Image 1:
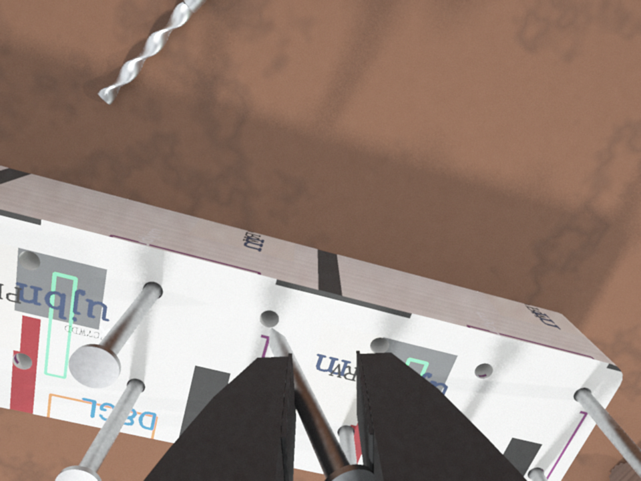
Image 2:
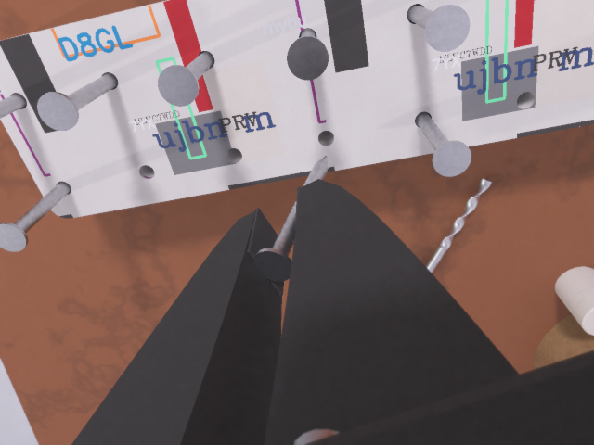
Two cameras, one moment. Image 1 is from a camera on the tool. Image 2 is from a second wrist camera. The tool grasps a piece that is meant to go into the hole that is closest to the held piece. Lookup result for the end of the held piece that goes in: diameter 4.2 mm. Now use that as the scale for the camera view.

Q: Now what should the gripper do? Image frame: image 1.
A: Swing the piece's tail end 18° to the left and 4° away from the viewer, pivoting on its tip. Move the piece 1 mm to the left and 3 mm away from the viewer. Then push it straight in.
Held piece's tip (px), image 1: (271, 328)
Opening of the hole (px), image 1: (269, 318)
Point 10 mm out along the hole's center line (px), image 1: (265, 339)
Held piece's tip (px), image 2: (326, 156)
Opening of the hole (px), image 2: (326, 138)
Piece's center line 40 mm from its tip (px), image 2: (285, 240)
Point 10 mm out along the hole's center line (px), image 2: (327, 149)
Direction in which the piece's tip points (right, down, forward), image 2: [0.29, -0.61, 0.73]
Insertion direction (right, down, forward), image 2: [0.02, -0.51, 0.86]
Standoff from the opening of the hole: 9 mm
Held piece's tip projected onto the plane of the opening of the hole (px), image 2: (325, 146)
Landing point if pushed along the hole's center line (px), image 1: (274, 311)
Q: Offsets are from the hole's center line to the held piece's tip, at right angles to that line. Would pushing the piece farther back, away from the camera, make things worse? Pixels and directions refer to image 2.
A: Yes
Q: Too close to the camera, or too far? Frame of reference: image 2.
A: Too far.
